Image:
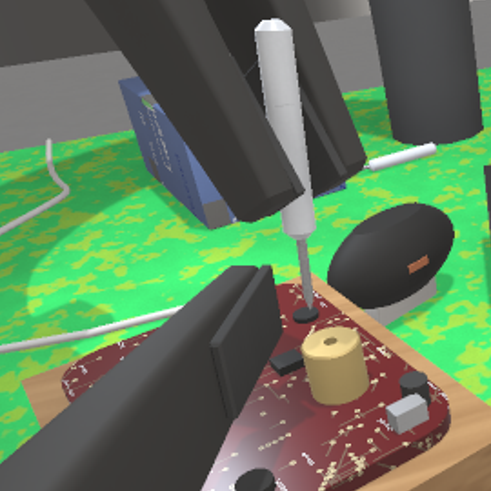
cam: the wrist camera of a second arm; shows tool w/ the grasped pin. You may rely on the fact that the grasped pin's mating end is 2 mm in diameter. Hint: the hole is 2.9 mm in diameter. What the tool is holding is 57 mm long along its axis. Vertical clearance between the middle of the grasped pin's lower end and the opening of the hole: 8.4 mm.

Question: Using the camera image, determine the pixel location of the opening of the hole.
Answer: (330, 341)

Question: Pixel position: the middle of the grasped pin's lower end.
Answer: (310, 309)

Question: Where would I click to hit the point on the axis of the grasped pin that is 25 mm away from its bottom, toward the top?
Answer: (294, 192)

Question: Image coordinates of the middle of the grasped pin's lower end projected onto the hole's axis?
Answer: (322, 307)

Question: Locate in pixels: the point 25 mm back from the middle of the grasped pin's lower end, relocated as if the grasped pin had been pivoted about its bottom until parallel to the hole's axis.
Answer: (284, 197)

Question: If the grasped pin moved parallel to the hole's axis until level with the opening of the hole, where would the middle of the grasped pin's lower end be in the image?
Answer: (318, 343)

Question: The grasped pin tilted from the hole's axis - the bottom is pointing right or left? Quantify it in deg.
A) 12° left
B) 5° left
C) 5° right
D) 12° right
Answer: B

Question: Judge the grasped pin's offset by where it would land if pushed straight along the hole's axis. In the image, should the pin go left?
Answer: No

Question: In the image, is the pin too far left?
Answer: Yes

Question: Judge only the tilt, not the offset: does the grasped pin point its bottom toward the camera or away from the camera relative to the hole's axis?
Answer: toward

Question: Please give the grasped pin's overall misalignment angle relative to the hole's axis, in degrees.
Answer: 7
